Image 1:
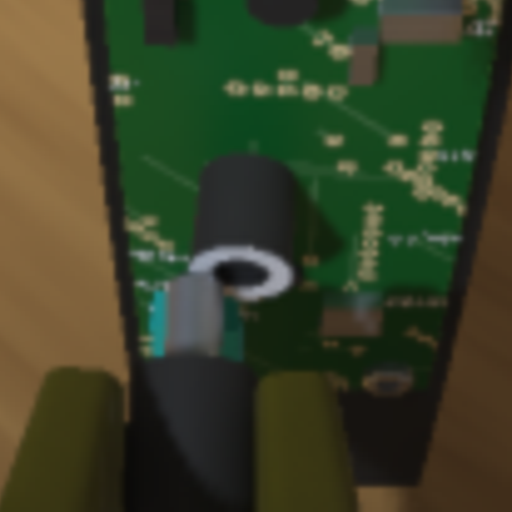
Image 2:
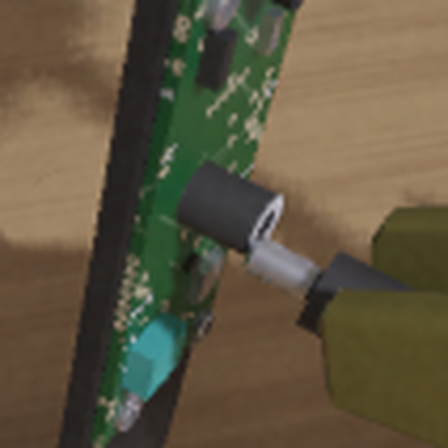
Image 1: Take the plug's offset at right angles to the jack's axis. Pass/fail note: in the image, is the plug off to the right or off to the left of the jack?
Off to the left
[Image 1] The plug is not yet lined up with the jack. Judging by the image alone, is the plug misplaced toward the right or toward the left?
Toward the left
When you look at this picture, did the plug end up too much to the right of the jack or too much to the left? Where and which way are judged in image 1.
left
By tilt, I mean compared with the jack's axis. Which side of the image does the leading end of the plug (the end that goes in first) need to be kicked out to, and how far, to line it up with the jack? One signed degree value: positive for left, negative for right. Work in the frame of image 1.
-4°
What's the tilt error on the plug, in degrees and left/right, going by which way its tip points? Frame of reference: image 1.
4° left
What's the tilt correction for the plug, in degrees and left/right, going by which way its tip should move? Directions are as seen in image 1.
4° right
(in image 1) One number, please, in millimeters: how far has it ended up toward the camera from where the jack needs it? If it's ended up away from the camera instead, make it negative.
-1.4 mm
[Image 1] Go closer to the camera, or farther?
Closer.
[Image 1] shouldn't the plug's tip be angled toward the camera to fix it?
no
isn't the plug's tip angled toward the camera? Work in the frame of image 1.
yes
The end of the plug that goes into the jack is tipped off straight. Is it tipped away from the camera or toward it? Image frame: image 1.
toward
